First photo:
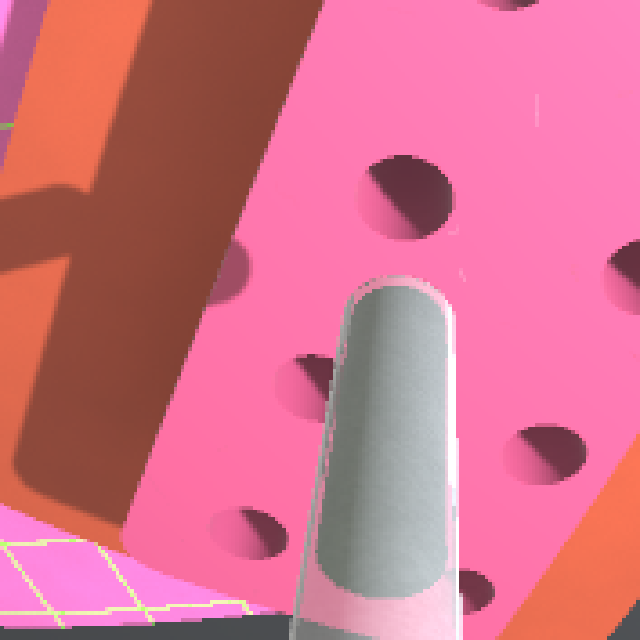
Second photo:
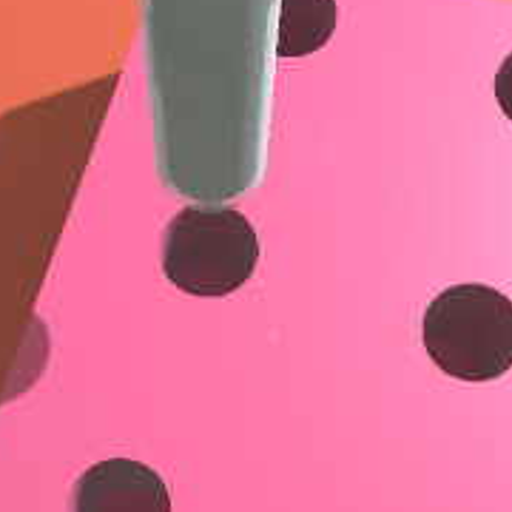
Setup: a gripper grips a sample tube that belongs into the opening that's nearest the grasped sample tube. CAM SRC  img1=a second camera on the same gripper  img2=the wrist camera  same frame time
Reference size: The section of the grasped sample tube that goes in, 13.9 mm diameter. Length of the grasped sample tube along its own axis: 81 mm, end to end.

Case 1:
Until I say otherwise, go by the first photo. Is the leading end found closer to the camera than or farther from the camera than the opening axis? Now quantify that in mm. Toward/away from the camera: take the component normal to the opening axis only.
0.7 mm closer

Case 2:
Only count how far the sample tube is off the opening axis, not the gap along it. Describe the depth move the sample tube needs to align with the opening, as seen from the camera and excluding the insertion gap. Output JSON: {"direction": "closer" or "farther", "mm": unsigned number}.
{"direction": "farther", "mm": 0.7}

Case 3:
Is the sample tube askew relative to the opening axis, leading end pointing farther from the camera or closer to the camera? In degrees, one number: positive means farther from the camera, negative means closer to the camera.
3.6

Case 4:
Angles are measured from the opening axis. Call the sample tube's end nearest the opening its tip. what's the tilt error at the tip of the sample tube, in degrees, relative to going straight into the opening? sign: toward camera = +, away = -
-3.6°
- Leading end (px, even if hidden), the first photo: [398, 317]
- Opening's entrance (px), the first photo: [404, 199]
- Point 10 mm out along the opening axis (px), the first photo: [401, 231]
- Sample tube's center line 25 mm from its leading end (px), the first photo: [389, 434]
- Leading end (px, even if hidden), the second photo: [210, 165]
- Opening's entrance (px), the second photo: [208, 249]
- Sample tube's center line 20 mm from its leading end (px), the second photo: [210, 90]
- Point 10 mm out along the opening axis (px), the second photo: [207, 229]
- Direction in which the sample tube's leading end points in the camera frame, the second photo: [0.01, 0.31, 0.95]
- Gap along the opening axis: 33.6 mm
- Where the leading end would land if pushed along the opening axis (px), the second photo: [212, 245]
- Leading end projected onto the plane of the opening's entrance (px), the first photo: [408, 195]
